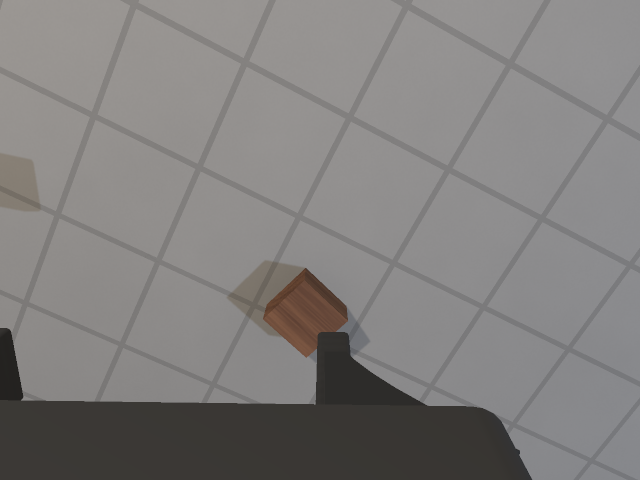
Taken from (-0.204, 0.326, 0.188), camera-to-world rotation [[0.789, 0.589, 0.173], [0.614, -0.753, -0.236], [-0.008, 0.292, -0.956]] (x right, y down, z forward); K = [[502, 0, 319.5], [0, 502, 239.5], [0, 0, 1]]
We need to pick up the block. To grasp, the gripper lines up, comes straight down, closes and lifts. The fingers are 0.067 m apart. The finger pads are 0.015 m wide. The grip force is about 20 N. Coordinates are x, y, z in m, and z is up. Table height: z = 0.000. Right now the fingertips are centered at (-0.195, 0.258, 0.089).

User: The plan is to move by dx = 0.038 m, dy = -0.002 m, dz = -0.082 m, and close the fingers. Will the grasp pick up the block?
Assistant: Yes

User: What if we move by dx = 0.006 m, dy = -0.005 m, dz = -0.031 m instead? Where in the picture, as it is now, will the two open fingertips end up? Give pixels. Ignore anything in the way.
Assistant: (93, 330) and (326, 333)
